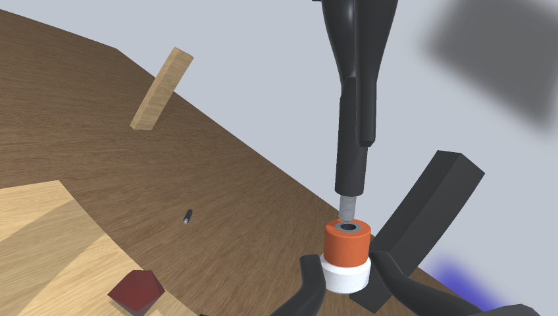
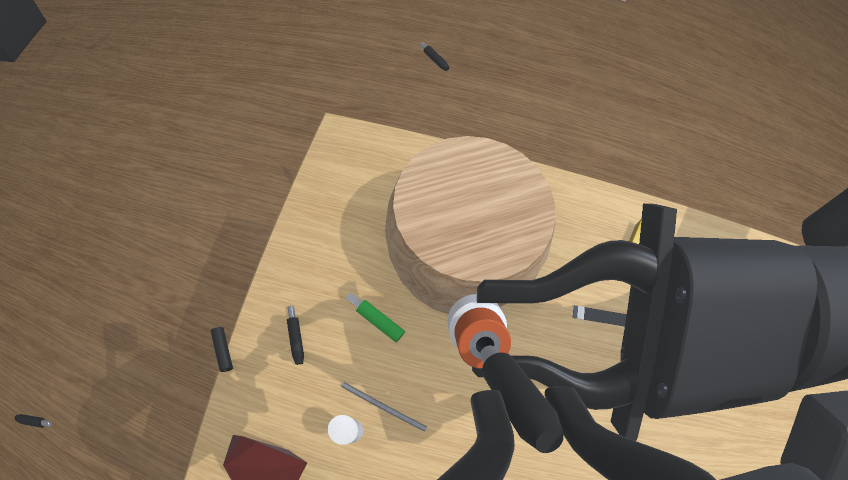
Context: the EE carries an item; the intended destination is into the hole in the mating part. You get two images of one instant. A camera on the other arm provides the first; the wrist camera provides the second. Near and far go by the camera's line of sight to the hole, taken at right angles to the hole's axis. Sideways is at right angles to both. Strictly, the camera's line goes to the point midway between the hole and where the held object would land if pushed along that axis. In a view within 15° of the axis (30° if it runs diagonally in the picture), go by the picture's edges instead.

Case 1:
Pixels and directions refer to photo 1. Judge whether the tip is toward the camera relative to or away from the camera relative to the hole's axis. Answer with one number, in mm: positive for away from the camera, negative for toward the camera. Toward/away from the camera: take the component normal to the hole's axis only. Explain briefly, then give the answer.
Photo 1: tip at [346, 219], hole at [348, 226]
Photo 2: tip at [488, 352], hole at [485, 345]
Let g be the gap along the axis, d the offset away from photo 1's camera, and s the offset to the right in photo 1
s ≈ -1.0 mm
In photo 1 it looks 2.7 mm out along the axis: 0.91 g + 0.41 d = 2.7
In photo 2 it looks 0.0 mm across the axis (right is positive): -0.79 d + 0.61 s = 0.0
Solving: g = 3.3 mm, d = -0.8 mm
Answer: -0.8
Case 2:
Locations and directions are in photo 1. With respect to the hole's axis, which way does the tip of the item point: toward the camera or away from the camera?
Away
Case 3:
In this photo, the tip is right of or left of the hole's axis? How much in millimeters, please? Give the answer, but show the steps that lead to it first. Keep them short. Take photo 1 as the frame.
Tip at [346, 219], hole at [348, 226]
Gap along the axis ≈ 3.3 mm
Pushed straight in, it lands at [345, 227]
Its miss has a component of 2.8 px left
Scale that way ≈ 2.81 px/mm
Offset = 2.8 / 2.81 = 1.0 mm
Answer: Left, 1.0 mm
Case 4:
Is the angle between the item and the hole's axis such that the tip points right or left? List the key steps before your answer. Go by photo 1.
Tip at [346, 219]
30 mm back along its center line: [353, 135]
If it were straight, that would be at [350, 133]
The difference has a component of 2.8 px right
At about 3.09 px/mm, that's 2.8 / 3.09 = 0.9 mm
Its tail end leans asin(0.9 / 30) = 2° that way, so its tip points left
Answer: Left
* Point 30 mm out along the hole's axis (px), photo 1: [353, 142]
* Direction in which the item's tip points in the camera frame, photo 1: [0.00, 0.95, 0.30]
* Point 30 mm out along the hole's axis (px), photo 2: [503, 391]
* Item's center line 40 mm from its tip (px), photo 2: [536, 421]
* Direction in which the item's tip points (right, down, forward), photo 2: [-0.15, -0.16, 0.98]
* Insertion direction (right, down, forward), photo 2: [-0.03, -0.16, 0.99]
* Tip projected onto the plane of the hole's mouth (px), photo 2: [486, 348]
